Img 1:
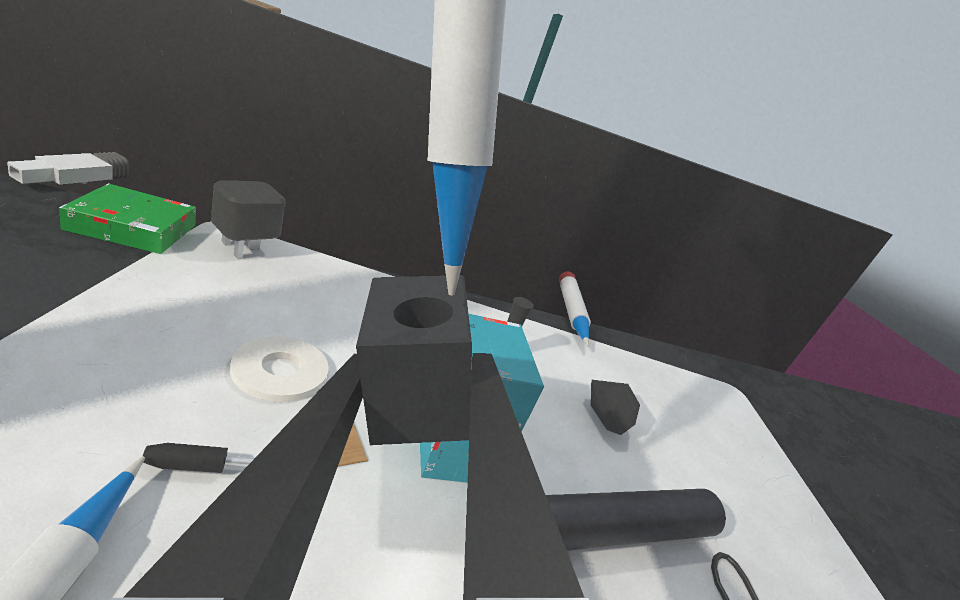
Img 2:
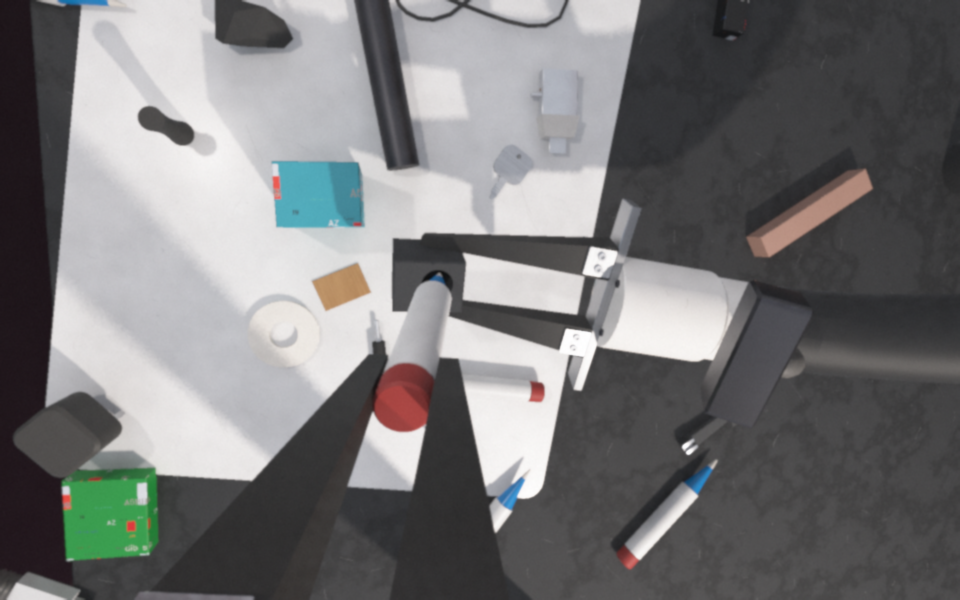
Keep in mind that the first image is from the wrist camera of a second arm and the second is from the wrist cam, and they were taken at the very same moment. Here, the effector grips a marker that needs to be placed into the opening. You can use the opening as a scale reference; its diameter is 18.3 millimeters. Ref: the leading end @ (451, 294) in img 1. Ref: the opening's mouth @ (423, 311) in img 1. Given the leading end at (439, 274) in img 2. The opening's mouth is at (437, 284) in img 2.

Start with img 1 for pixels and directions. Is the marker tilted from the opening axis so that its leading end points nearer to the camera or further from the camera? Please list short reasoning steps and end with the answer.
If it were straight, the marker would be seen about 61° from end-on
It's seen about 72° from end-on
Its back end leans 72 - 61 = 11° further from the camera, so its leading end points nearer to the camera
=> nearer

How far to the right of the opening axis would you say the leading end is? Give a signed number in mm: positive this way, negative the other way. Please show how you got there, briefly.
Leading end at (451, 294), opening at (423, 311)
Gap along the axis ≈ 5.8 mm
Pushed straight in, it lands at (451, 311)
Its miss has a component of 28.3 px to the right
Scale that way ≈ 3.27 px/mm
Offset = 28.3 / 3.27 = 8.7 mm
=> 8.7

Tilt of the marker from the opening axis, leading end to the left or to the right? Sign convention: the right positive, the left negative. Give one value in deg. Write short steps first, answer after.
Leading end at (451, 294)
50 mm back along its center line: (462, 118)
If it were straight, that would be at (448, 120)
The difference has a component of 16.6 px to the right
At about 3.85 px/mm, that's 16.6 / 3.85 = 4.3 mm
Its back end leans asin(4.3 / 50) = 5° that way, so its leading end points to the left
=> -5
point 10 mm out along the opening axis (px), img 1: (421, 282)
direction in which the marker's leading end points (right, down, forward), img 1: [-0.08, 0.94, 0.32]
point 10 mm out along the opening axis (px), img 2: (439, 292)
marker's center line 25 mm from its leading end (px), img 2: (435, 289)
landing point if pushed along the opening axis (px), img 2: (438, 270)

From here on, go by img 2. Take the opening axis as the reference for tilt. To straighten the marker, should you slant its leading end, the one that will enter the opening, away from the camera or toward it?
toward

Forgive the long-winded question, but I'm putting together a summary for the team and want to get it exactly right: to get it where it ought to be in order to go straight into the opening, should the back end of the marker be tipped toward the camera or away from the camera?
Away
